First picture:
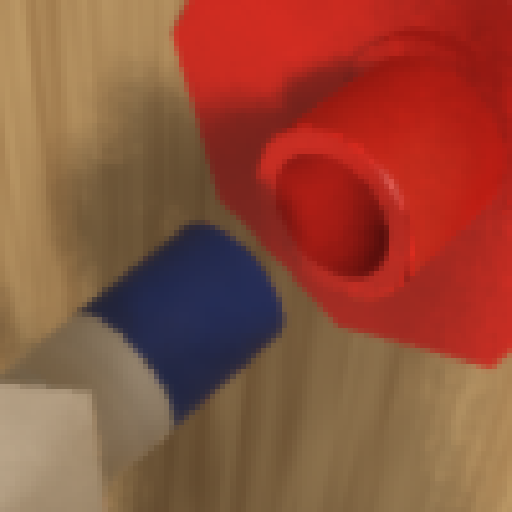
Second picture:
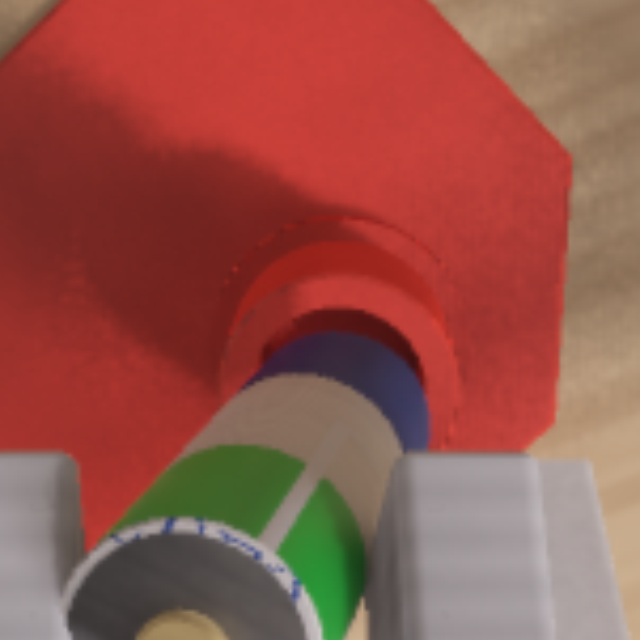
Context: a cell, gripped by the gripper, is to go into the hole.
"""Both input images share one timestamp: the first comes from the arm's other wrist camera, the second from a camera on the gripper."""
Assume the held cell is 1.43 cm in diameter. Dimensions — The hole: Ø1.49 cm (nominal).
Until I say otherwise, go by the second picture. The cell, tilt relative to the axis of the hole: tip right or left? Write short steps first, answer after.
Tip at (337, 422)
30 mm back along its center line: (261, 538)
If it were straight, that would be at (333, 538)
The difference has a component of 72.7 px left
At about 16.47 px/mm, that's 72.7 / 16.47 = 4.4 mm
Its tail end leans asin(4.4 / 30) = 8° that way, so its tip points right
Final answer: right
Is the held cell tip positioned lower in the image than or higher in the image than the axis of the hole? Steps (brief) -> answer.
Tip at (337, 422), hole at (337, 393)
Gap along the axis ≈ 15.4 mm
Pushed straight in, it lands at (338, 379)
Its miss has a component of 14.0 px toward the top of the picture
Scale that way ≈ 11.58 px/mm
Offset = 14.0 / 11.58 = 1.2 mm
Final answer: higher
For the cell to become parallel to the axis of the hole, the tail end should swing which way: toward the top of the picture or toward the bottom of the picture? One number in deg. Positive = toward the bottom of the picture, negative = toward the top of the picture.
0
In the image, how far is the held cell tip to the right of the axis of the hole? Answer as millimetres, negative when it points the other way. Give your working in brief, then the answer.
Tip at (337, 422), hole at (337, 393)
Gap along the axis ≈ 15.4 mm
Pushed straight in, it lands at (338, 379)
Its miss has a component of 0.4 px right
Scale that way ≈ 11.91 px/mm
Offset = 0.4 / 11.91 = 0.0 mm
Final answer: 0.0
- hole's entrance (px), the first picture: (330, 216)
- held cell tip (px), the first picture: (231, 280)
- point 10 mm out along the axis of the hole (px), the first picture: (273, 262)
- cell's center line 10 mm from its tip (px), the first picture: (160, 340)
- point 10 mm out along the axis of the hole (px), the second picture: (337, 421)
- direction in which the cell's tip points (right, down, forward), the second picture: [0.24, -0.22, 0.94]
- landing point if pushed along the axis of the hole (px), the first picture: (323, 208)
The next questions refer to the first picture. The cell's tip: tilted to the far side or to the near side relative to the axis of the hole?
near side
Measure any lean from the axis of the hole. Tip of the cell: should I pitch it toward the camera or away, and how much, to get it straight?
Away, 8°
